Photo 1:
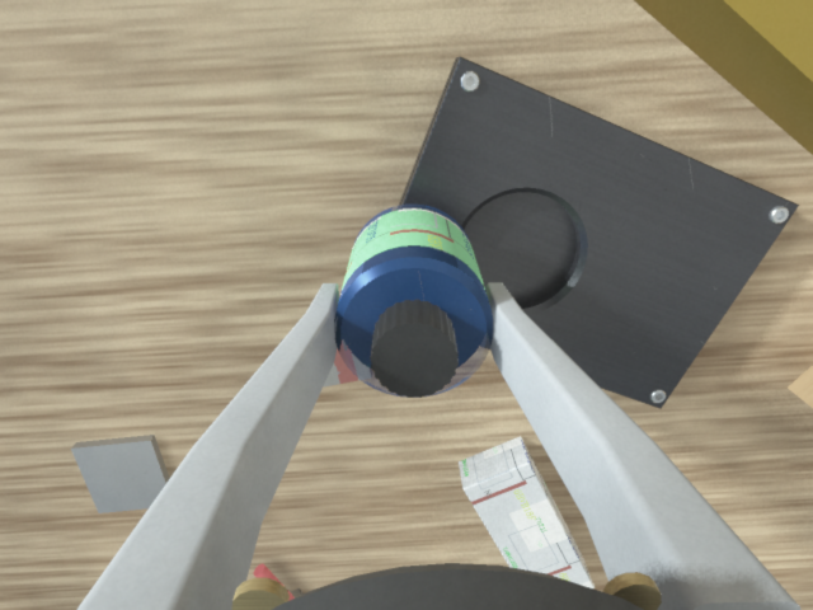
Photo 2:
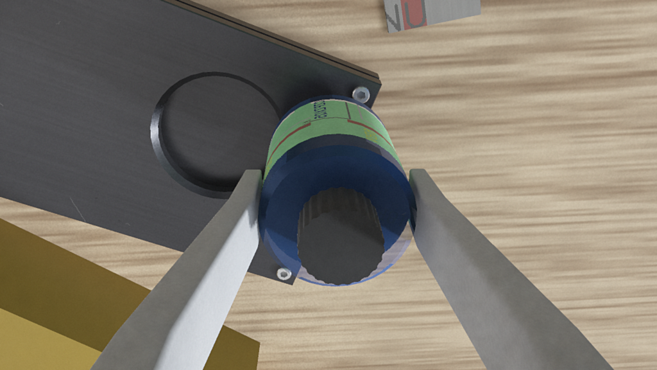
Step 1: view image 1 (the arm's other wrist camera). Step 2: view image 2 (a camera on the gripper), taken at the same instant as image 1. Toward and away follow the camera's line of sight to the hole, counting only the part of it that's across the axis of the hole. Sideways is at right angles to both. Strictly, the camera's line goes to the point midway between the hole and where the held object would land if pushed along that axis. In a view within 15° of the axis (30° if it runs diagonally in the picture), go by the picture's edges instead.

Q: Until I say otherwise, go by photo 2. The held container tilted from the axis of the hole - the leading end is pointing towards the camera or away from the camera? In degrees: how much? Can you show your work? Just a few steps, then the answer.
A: If it were straight, the held container would be seen about 23° from end-on
It's seen about 21° from end-on
Its rear end leans 23 - 21 = 2° towards the camera, so its leading end points away from the camera
Answer: 2 degrees away
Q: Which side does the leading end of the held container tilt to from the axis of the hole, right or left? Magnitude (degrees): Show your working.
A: Leading end at [329, 152]
50 mm back along its center line: [338, 222]
If it were straight, that would be at [334, 230]
The difference has a component of 2.0 px right
At about 3.92 px/mm, that's 2.0 / 3.92 = 0.5 mm
Its rear end leans asin(0.5 / 50) = 1° that way, so its leading end points left
Answer: 1 degree left
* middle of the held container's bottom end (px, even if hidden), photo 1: [412, 261]
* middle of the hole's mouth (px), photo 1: [520, 255]
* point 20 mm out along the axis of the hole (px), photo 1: [533, 275]
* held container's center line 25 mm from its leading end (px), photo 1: [412, 292]
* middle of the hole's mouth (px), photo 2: [219, 139]
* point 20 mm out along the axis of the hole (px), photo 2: [209, 162]
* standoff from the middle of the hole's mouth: 9.3 mm
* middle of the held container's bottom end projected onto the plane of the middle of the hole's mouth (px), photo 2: [329, 141]
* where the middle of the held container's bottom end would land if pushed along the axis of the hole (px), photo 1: [411, 252]
